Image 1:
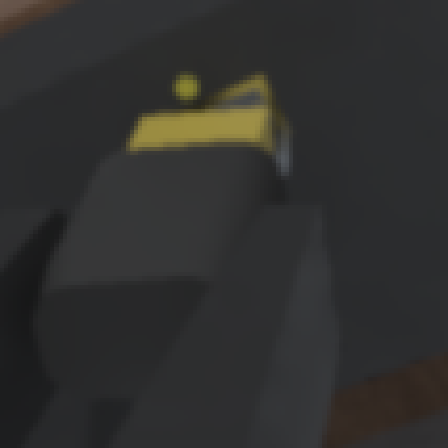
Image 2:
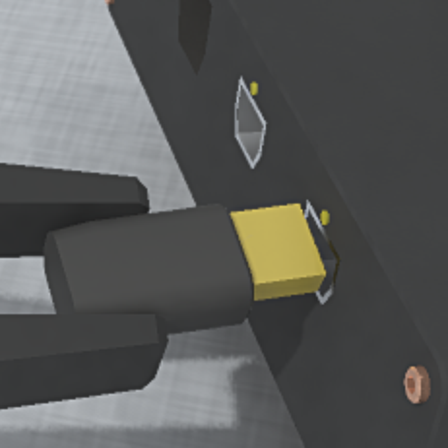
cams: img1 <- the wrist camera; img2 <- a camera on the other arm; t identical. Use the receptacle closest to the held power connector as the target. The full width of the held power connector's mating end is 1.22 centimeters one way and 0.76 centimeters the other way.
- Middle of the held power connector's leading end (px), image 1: (211, 148)
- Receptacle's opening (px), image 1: (220, 148)
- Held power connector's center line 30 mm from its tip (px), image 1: (152, 298)
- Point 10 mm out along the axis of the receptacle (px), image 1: (194, 193)
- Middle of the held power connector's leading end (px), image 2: (306, 253)
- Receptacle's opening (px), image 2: (317, 256)
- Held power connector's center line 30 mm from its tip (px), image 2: (103, 281)
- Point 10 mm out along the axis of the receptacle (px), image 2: (249, 261)
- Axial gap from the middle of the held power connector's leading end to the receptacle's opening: 1.8 mm
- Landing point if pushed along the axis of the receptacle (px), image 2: (318, 252)
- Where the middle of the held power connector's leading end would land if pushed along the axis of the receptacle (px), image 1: (216, 140)
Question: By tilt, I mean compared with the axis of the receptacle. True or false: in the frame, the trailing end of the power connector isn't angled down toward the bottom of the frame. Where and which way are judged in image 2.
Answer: False
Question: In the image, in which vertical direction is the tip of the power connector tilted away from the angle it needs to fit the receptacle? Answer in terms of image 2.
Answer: Up
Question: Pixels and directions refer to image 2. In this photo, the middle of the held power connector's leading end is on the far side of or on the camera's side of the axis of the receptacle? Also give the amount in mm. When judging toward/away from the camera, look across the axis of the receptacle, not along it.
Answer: Camera's side, 0.5 mm
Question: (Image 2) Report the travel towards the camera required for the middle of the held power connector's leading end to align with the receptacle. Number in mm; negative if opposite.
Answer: -0.5
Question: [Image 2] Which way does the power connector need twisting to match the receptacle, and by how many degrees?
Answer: Counterclockwise, 20°
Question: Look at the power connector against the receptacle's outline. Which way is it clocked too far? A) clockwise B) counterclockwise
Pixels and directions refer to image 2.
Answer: A
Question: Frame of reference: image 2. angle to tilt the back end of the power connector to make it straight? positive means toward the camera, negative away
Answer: -3°
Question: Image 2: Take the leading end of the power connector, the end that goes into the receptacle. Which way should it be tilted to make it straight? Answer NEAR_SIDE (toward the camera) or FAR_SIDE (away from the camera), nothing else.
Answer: NEAR_SIDE
